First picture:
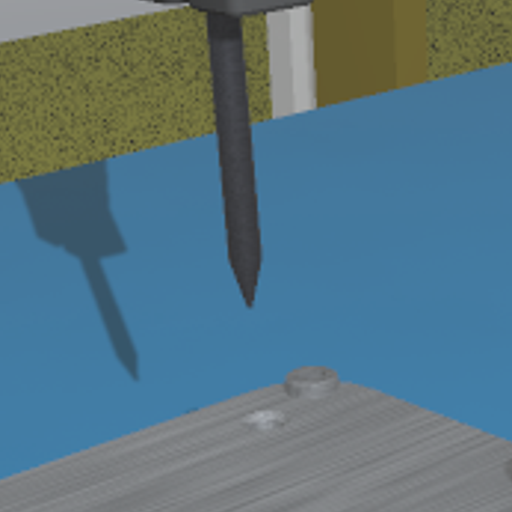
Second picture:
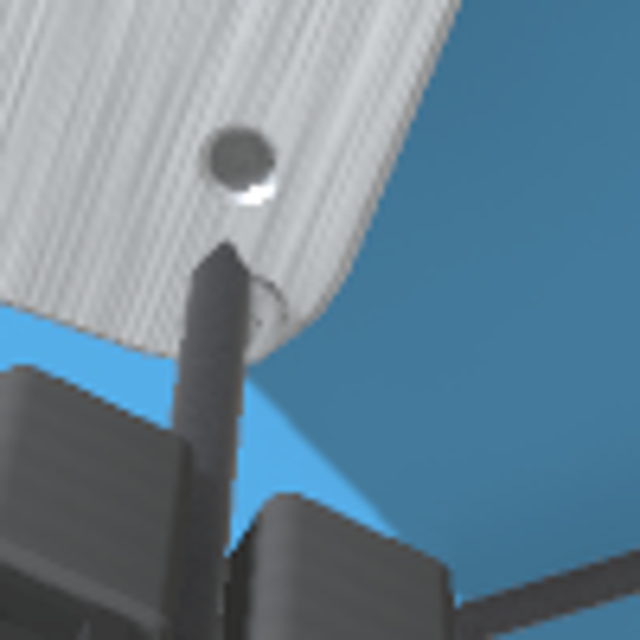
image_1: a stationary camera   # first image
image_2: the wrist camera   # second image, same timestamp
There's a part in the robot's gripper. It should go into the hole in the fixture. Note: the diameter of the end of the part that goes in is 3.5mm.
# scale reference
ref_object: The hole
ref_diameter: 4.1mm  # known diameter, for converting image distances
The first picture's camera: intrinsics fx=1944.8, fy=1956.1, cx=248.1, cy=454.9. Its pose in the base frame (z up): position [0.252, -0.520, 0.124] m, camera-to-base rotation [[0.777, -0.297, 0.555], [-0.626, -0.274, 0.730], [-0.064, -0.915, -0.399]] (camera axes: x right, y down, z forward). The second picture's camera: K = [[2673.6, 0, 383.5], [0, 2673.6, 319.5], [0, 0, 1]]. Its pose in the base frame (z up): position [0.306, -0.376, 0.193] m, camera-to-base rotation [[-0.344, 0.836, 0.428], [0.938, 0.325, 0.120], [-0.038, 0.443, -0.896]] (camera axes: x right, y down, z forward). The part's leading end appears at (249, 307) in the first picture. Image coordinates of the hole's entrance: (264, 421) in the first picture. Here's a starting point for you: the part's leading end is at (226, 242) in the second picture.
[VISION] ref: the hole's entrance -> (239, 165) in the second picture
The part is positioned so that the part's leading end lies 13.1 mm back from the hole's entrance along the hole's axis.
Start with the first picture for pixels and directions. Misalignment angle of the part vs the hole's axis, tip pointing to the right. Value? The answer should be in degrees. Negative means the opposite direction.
1
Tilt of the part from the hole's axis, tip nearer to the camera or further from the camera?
Nearer
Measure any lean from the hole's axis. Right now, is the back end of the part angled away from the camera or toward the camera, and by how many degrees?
Away from the camera, 2 degrees
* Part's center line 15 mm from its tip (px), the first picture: (237, 166)
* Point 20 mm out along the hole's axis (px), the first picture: (253, 242)
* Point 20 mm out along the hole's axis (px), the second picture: (207, 309)
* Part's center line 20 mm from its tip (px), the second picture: (205, 417)
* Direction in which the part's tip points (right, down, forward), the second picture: [0.00, -0.46, 0.89]
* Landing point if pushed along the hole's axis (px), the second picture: (246, 152)
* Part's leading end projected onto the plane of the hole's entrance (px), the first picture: (257, 423)
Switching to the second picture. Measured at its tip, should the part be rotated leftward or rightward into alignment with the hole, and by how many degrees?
Rightward, 2°
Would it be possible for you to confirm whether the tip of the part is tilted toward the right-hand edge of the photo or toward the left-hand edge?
It is tilted toward the left-hand edge.
